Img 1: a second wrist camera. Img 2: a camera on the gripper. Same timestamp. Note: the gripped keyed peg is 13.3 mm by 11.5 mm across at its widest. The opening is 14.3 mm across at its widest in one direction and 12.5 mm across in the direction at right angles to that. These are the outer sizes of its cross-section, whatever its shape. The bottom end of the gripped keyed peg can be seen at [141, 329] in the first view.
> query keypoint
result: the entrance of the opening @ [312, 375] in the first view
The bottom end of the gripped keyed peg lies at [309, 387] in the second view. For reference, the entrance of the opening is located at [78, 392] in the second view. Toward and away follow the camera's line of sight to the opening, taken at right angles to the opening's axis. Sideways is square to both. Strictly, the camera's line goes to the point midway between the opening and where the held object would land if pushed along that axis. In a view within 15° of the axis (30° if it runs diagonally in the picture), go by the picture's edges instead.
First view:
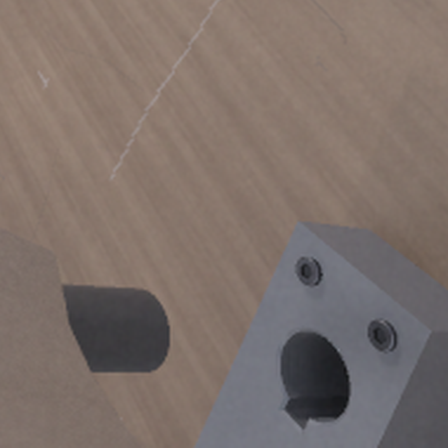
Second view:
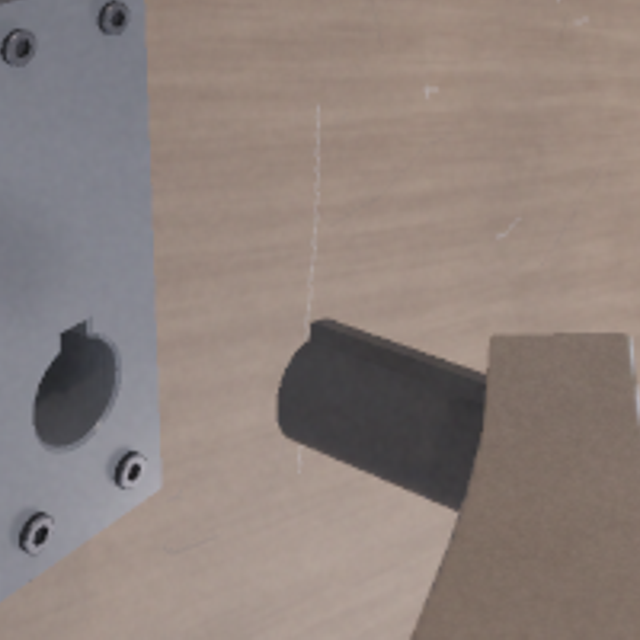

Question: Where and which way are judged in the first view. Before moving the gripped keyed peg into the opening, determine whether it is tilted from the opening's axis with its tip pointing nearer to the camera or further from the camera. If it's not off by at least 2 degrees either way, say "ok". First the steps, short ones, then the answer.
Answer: Tip at [141, 329]
10 mm back along its center line: [97, 328]
If it were straight, that would be at [97, 328]
The difference has a component of 0.0 px further from the camera
At about 4.72 px/mm, that's 0.0 / 4.72 = 0.0 mm
Its rear end leans asin(0.0 / 10) = 0° that way
Final answer: ok
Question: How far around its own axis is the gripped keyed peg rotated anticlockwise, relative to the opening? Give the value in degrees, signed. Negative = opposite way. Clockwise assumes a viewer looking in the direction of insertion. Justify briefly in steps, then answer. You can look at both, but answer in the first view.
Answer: Across its tip, its midline runs from [123, 295] to [160, 365]
Matched to the opening, that would run from [119, 303] to [165, 357]
So it's rolled about 16° clockwise
Final answer: -16
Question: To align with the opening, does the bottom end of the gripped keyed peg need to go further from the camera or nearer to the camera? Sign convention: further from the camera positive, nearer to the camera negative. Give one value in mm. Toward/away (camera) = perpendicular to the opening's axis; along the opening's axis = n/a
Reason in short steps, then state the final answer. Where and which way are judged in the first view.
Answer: The first view: tip at [141, 329], opening at [312, 375]
The second view: tip at [309, 387], opening at [78, 392]
Let g be the gap along the axis, d the offset away from the first view's camera, and s the offset downward in the first view
s ≈ -6.1 mm
In the first view it looks 24.3 mm out along the axis: 0.56 g + 0.83 d + 0.02 s = 24.3
In the second view it looks -10.3 mm across the axis (down is positive): -0.99 d - 0.13 s = -10.3
Solving: g = 27.0 mm, d = 11.2 mm
Final answer: -11.2
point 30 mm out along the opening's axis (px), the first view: [191, 377]
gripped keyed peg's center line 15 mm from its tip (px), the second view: [408, 426]
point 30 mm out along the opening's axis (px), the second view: [253, 473]
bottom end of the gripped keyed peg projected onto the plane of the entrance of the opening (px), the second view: [155, 326]
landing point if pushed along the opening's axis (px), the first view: [247, 332]
